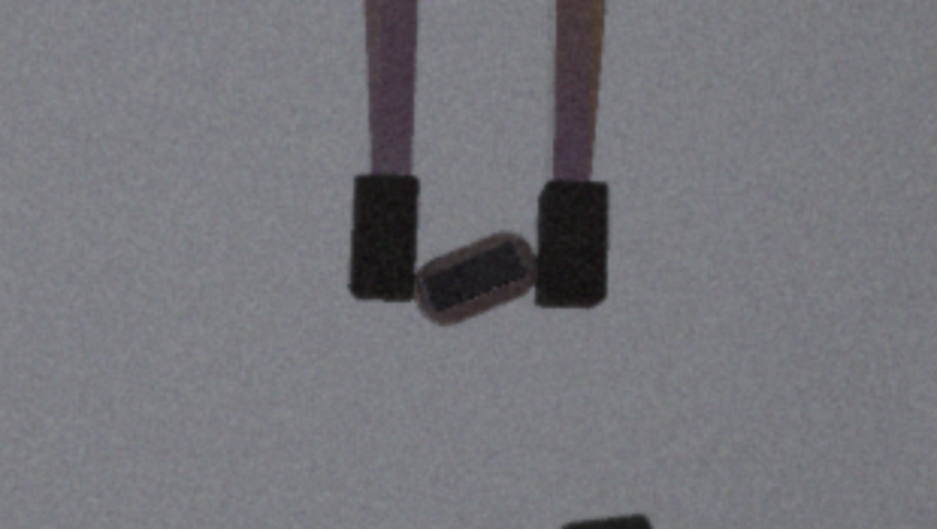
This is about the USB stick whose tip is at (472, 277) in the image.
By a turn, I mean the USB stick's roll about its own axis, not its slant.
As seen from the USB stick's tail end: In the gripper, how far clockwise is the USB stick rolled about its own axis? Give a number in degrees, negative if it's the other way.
24.9
